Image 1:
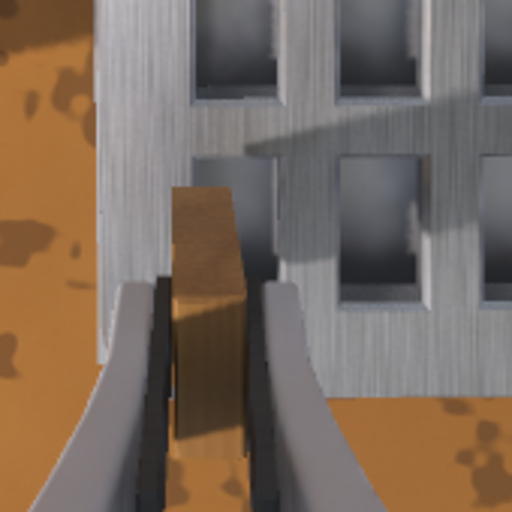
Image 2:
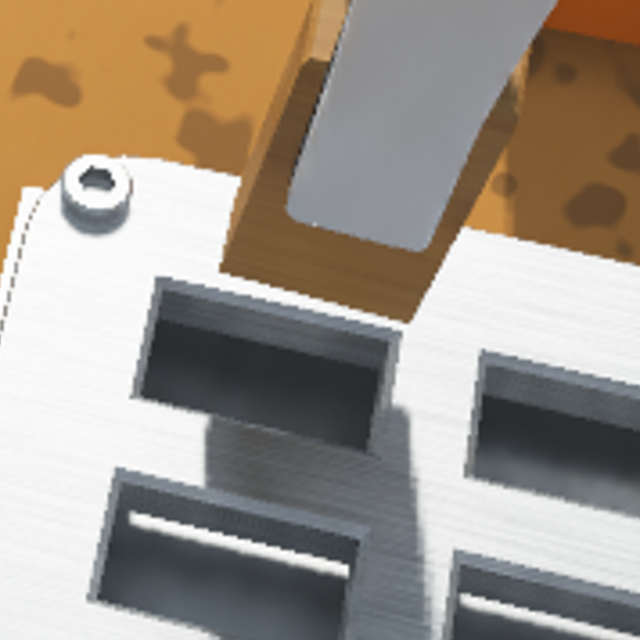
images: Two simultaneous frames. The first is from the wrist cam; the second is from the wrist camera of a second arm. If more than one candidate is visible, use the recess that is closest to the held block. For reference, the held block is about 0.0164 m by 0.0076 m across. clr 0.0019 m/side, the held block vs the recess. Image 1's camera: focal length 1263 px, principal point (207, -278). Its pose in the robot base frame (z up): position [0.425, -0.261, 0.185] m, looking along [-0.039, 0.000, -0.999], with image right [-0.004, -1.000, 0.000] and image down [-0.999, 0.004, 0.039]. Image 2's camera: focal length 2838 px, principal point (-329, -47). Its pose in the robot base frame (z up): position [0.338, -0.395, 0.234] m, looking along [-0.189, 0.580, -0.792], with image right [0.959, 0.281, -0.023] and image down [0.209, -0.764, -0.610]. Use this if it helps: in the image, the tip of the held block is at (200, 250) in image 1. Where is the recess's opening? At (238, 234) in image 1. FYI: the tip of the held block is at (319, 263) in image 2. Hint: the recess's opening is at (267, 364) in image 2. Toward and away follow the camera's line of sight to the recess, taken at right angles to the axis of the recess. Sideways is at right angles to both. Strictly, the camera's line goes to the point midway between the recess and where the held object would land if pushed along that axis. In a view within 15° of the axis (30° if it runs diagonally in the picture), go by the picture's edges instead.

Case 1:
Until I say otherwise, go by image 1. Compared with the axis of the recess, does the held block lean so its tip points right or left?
Left
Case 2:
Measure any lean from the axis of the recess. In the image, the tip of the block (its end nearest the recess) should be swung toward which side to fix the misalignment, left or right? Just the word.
right
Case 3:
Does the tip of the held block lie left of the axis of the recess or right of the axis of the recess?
Left
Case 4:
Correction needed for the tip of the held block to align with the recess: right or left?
Right
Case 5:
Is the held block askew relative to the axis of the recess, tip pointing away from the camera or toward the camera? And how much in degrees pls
Away, 4 deg
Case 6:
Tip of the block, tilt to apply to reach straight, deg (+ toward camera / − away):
4°
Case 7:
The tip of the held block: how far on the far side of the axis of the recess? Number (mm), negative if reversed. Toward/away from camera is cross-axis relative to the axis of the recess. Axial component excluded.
-2.4
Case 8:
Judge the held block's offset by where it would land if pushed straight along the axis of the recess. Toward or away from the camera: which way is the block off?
Toward the camera
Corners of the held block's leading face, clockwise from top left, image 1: (175, 190), (226, 189), (226, 310), (175, 311)
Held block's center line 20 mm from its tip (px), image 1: (206, 319)
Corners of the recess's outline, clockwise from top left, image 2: (163, 283), (392, 336), (374, 448), (140, 392)
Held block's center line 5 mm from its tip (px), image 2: (332, 235)
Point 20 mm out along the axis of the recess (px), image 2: (302, 243)
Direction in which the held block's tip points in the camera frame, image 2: [-0.03, 0.57, 0.82]
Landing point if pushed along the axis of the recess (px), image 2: (302, 321)
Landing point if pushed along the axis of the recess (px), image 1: (201, 217)
